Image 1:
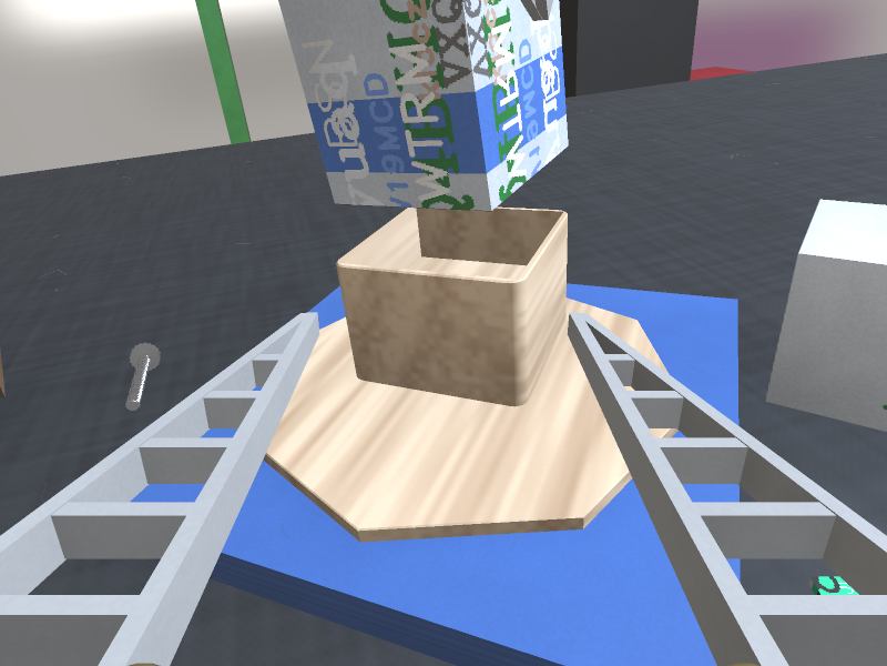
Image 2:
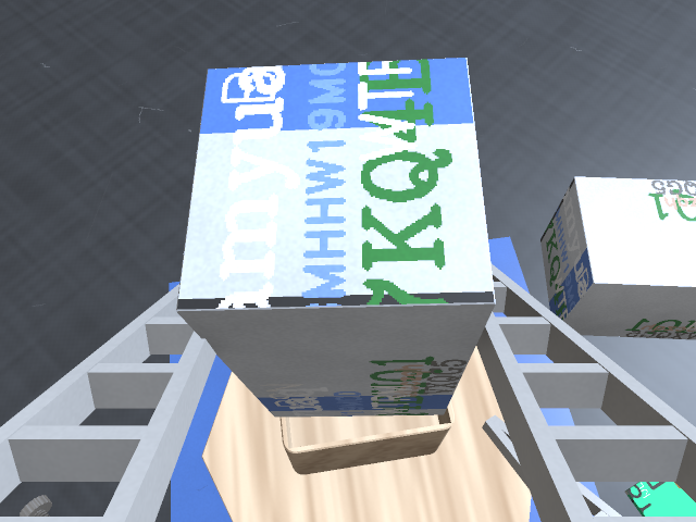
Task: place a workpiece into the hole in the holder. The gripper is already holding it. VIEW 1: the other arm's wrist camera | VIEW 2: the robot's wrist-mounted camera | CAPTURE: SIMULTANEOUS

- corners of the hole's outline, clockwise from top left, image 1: [338, 262], [415, 204], [563, 211], [517, 279]
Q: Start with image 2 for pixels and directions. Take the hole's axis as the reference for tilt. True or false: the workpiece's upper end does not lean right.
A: true
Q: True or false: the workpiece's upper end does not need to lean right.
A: false
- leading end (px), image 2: [357, 335]
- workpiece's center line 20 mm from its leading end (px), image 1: [441, 93]
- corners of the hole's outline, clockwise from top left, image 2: [273, 299], [416, 279], [451, 422], [288, 448]
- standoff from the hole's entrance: 16 mm
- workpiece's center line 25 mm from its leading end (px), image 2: [353, 303]
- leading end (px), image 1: [454, 174]
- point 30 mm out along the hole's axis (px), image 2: [359, 317]
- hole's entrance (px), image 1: [458, 235]
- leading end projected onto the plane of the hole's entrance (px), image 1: [458, 234]
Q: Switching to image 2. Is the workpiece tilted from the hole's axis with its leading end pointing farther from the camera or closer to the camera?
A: farther
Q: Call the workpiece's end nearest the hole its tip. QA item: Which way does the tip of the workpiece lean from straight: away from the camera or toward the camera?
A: The tip leans 4° away from the camera.
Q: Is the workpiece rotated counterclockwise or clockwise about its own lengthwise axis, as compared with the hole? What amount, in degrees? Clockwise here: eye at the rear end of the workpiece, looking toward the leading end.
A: 9 degrees clockwise
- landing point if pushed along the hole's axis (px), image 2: [357, 355]
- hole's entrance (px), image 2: [357, 357]
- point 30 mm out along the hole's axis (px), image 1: [449, 120]
